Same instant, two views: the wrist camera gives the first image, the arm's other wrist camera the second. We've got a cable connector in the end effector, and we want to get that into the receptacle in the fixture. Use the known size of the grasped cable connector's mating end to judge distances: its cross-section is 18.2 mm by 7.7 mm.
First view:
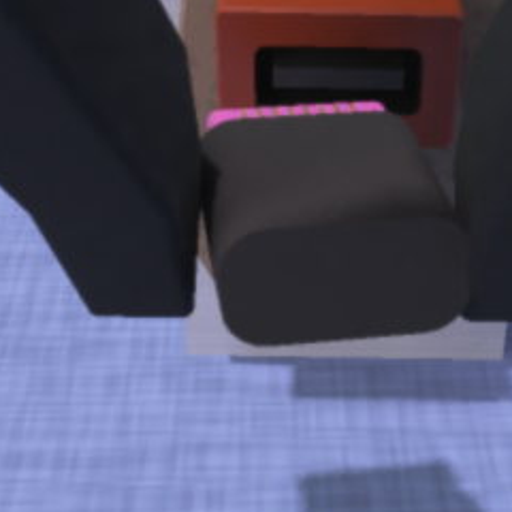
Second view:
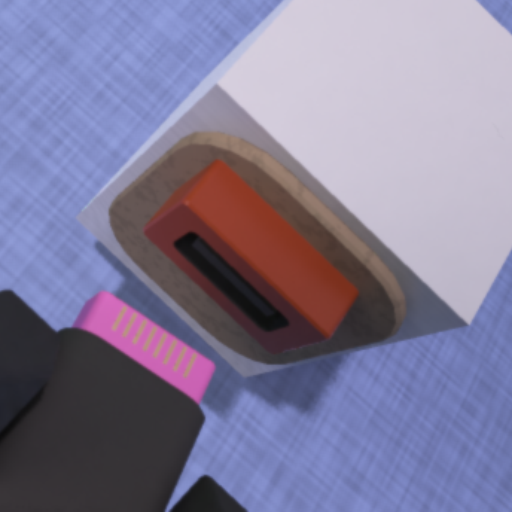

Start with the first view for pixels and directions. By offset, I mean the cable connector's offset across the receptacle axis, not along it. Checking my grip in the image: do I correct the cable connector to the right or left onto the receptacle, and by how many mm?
Right, 4.3 mm

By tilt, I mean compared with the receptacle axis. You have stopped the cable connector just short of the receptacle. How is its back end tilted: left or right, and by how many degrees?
Right, 10°

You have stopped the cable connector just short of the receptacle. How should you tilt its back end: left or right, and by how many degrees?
Left, 10°

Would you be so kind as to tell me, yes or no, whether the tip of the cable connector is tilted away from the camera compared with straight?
Yes

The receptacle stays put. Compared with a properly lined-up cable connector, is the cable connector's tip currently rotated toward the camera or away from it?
The tip is rotated 5° away from the camera.
